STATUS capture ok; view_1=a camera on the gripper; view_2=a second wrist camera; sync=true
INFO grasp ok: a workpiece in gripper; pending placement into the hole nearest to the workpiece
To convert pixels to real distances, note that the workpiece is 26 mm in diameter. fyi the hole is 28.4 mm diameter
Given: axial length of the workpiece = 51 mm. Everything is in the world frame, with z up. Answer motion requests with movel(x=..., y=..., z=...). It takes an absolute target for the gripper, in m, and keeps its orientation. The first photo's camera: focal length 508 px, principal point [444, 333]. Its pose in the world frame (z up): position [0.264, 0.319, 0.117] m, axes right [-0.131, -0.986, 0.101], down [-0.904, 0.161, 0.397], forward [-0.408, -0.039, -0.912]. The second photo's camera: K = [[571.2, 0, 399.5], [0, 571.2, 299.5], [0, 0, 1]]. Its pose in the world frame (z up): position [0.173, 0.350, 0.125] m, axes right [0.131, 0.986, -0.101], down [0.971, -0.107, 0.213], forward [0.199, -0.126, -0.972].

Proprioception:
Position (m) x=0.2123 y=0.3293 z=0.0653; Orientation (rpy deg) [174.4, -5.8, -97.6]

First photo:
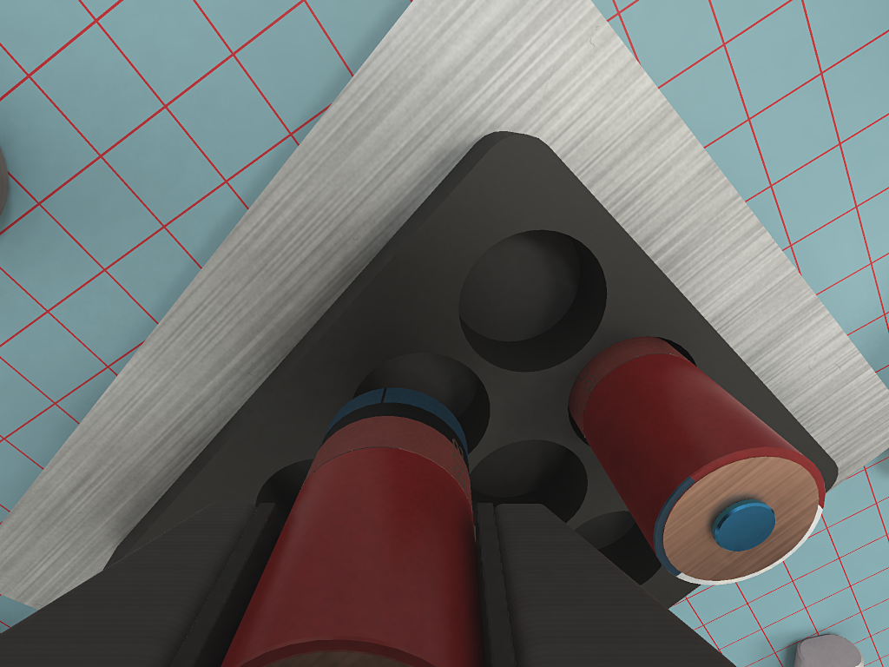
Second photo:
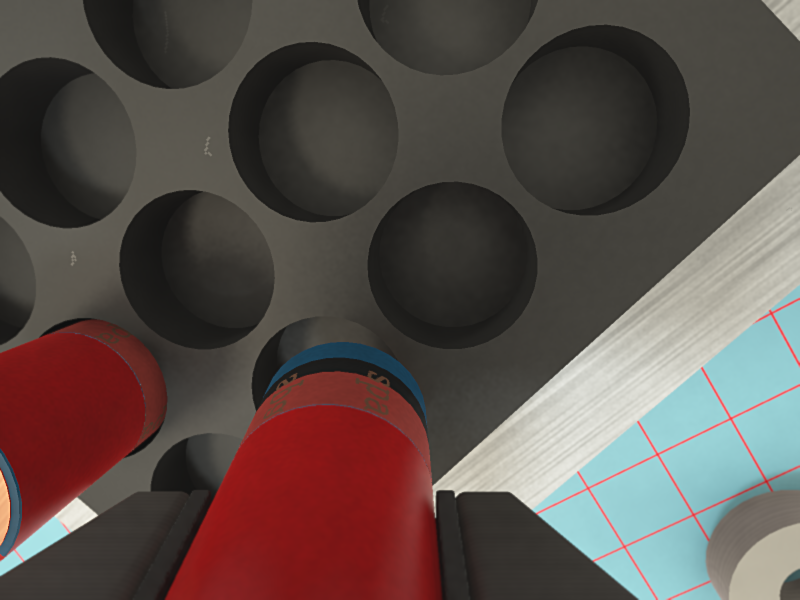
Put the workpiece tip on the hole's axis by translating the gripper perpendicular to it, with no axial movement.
movel(x=0.2121, y=0.3241, z=0.0653)

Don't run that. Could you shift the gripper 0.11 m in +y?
movel(x=0.2123, y=0.4393, z=0.0653)

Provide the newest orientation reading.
[174.4, -5.8, -97.6]
